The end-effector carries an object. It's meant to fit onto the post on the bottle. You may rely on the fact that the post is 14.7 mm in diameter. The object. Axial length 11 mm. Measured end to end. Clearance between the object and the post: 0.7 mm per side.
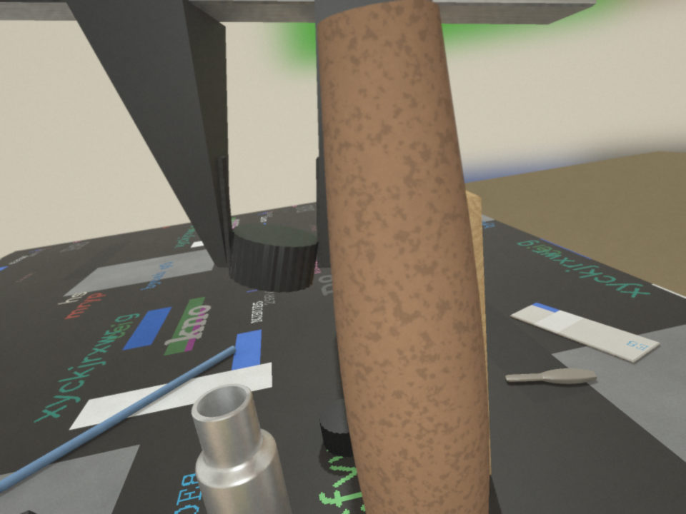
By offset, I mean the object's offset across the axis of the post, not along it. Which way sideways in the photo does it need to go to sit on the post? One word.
left

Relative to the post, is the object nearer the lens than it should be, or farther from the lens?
Farther

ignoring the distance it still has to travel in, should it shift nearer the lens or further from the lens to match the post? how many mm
nearer the lens, 10.2 mm

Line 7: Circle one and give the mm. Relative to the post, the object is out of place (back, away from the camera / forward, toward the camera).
Back, away from the camera, 10.2 mm

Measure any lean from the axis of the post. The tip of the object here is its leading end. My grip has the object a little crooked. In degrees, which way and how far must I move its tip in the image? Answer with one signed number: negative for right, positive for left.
-17°
